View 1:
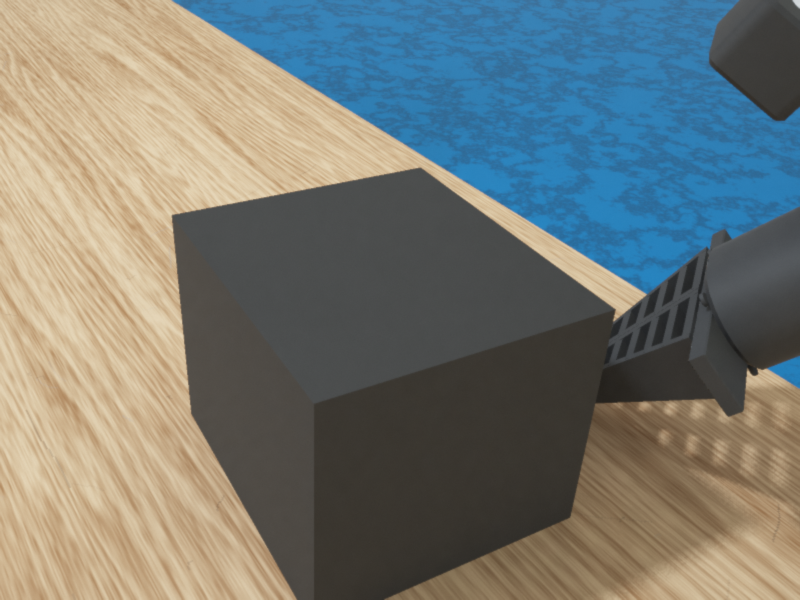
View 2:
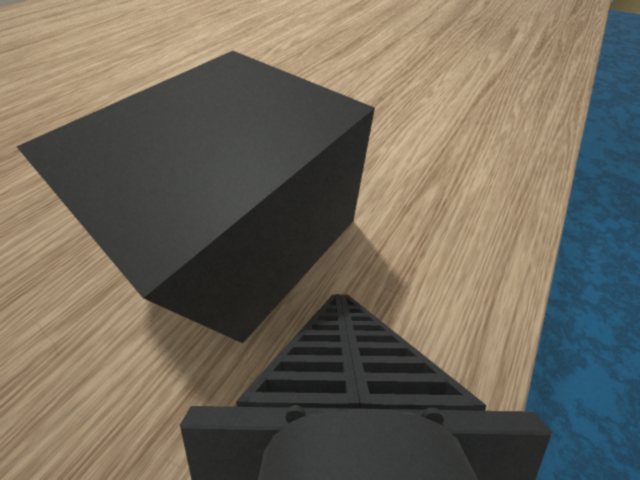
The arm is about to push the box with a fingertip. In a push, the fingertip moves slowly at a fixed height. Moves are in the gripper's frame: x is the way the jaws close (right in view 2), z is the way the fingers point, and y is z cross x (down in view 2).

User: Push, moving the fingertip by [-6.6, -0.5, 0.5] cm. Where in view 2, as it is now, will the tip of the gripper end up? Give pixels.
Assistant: [236, 287]

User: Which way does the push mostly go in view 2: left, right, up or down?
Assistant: left

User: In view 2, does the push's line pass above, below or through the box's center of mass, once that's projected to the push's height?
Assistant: Below it

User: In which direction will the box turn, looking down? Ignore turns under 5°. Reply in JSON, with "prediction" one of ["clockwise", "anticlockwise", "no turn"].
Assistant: {"prediction": "clockwise"}

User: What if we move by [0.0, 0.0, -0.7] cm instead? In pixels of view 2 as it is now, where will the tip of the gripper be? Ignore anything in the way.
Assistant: [340, 304]

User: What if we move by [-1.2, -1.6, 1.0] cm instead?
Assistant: [320, 268]
